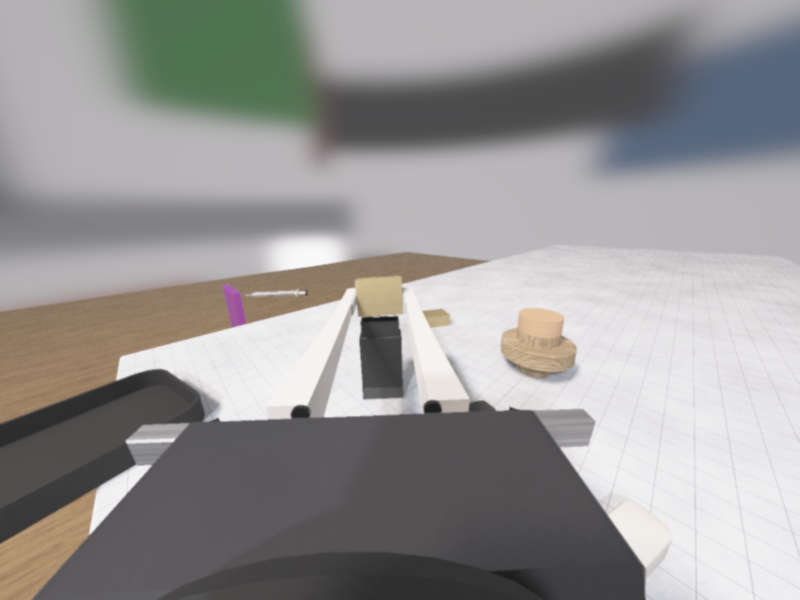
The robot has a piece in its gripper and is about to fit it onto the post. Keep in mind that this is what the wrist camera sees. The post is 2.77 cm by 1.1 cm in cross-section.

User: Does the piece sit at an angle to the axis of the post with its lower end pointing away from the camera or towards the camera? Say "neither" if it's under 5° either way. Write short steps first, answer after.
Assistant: If it were straight, the piece would be seen about 70° from end-on
It's seen about 77° from end-on
Its rear end leans 77 - 70 = 7° away from the camera, so its lower end points towards the camera
Final answer: towards
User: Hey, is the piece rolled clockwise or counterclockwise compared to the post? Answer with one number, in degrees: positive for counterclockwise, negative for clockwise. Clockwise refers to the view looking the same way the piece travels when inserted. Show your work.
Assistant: Across its lower end, its midline runs from (359, 314) to (402, 311)
Matched to the post, that would run from (359, 314) to (402, 311)
So it's rolled about 0°
Final answer: 0
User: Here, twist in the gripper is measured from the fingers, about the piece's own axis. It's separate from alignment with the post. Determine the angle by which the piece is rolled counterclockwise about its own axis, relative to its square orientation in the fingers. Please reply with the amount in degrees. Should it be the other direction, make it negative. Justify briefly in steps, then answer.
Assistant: Across its lower end, its midline runs from (359, 314) to (402, 311)
Square in the fingers, that would run from (359, 314) to (402, 311)
So it's rolled about 0°
Final answer: 0
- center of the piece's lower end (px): (381, 313)
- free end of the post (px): (379, 318)
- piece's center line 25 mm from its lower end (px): (378, 278)
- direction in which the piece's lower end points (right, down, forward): [0.06, 0.98, 0.17]
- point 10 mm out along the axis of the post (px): (379, 305)
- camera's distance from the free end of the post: 19.1 cm
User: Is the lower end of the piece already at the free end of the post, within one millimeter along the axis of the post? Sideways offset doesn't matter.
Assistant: no
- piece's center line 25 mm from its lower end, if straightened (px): (379, 279)
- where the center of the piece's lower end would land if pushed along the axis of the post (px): (381, 319)
